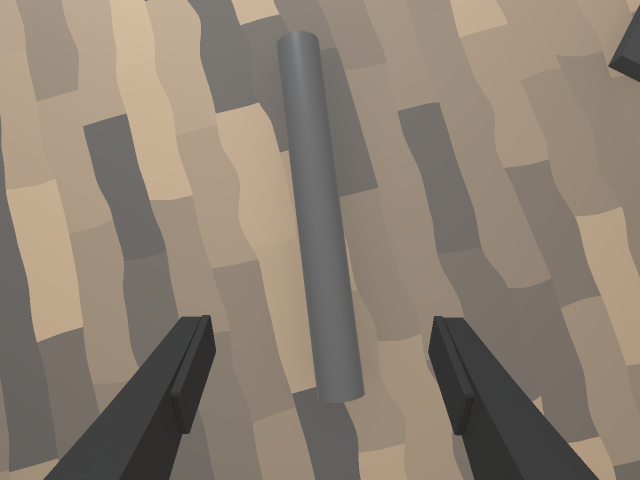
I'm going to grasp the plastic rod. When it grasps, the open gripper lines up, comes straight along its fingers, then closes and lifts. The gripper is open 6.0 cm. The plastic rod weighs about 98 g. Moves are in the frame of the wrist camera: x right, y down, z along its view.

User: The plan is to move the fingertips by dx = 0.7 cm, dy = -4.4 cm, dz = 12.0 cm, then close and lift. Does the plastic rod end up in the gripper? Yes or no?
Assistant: Yes
